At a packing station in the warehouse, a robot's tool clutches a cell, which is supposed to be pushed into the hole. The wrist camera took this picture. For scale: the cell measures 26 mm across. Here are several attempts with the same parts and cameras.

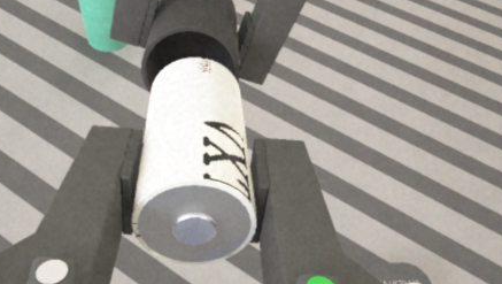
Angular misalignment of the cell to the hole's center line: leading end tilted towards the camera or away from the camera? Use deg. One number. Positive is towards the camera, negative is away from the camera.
0.0
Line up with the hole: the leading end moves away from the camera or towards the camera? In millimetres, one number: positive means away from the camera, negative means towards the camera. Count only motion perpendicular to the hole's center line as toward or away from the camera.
-3.7
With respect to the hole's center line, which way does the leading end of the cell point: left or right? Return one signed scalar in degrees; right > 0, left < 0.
-2.3

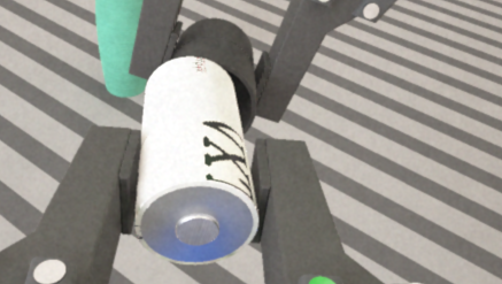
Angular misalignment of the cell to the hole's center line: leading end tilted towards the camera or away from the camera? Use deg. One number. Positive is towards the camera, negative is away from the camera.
6.2
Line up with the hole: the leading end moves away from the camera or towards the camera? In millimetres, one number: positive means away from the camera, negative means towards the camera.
3.8
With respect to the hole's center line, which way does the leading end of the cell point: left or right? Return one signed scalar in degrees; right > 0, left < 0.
-7.9

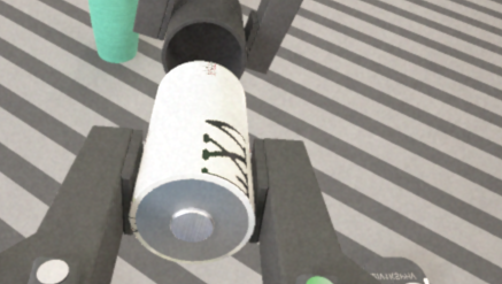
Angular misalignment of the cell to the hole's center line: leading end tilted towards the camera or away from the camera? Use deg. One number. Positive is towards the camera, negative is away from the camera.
0.0
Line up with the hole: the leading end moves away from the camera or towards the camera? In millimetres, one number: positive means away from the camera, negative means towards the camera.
0.0
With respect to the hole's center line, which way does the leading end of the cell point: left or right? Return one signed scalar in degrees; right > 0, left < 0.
0.0

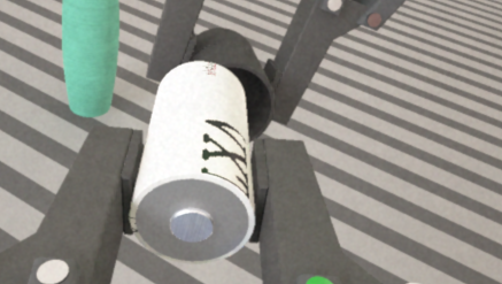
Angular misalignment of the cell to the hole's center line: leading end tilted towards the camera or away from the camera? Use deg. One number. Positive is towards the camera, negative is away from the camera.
6.1
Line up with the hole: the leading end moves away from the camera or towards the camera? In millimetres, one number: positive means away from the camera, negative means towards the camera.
7.3
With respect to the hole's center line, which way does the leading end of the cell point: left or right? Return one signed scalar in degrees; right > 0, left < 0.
5.9

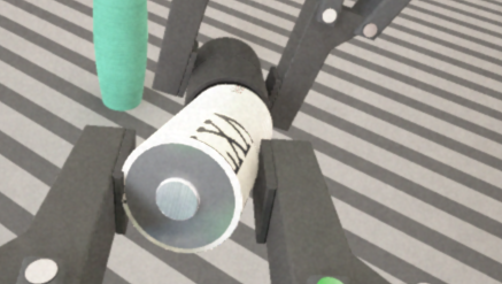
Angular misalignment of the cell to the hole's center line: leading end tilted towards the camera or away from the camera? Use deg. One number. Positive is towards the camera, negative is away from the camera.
-11.5
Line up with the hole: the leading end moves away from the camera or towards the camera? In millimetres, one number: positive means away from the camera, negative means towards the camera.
4.6
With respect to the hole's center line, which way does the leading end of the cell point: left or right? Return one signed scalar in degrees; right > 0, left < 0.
12.7

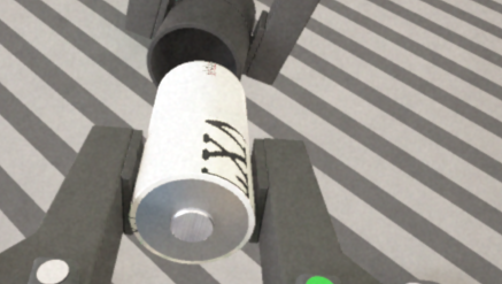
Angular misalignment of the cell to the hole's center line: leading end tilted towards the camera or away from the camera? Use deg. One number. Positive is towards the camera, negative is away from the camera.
-6.6
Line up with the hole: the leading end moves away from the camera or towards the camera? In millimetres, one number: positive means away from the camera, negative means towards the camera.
-3.7
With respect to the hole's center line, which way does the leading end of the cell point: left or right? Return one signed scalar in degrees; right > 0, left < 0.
-7.3
